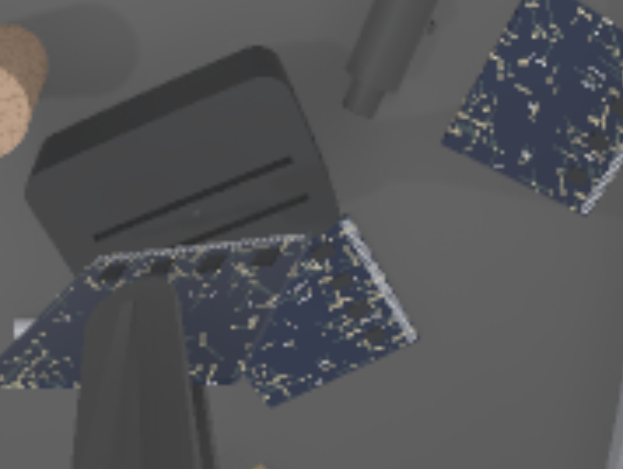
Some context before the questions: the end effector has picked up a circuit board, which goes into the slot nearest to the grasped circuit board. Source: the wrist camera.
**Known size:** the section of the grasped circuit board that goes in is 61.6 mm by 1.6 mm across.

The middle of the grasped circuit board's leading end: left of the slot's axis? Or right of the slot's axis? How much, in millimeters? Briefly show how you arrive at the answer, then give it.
Leading end at (198, 247), slot at (189, 200)
Gap along the axis ≈ 21.3 mm
Pushed straight in, it lands at (198, 207)
Its miss has a component of 8.4 px right
Scale that way ≈ 3.52 px/mm
Offset = 8.4 / 3.52 = 2.4 mm
Answer: 2.4 mm right
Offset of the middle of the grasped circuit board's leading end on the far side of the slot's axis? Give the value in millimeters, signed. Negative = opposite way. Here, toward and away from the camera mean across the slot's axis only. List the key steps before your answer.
Leading end at (198, 247), slot at (189, 200)
Gap along the axis ≈ 21.3 mm
Pushed straight in, it lands at (198, 207)
Its miss has a component of 7.4 px away from the camera
Scale that way ≈ 3.07 px/mm
Offset = 7.4 / 3.07 = 2.4 mm
Answer: 2.4
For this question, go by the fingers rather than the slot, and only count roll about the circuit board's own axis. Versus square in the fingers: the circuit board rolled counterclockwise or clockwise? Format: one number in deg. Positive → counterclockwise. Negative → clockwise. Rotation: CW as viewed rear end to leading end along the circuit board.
-6
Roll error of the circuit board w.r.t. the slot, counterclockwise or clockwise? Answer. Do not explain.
Clockwise
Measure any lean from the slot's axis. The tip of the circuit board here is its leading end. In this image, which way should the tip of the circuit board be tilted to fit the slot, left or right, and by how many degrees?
Left, 20 degrees
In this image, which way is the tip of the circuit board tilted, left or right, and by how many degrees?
Right, 20 degrees
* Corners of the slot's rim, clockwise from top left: (93, 236), (289, 157), (291, 163), (97, 242)
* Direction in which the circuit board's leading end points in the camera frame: [0.38, -0.50, 0.78]
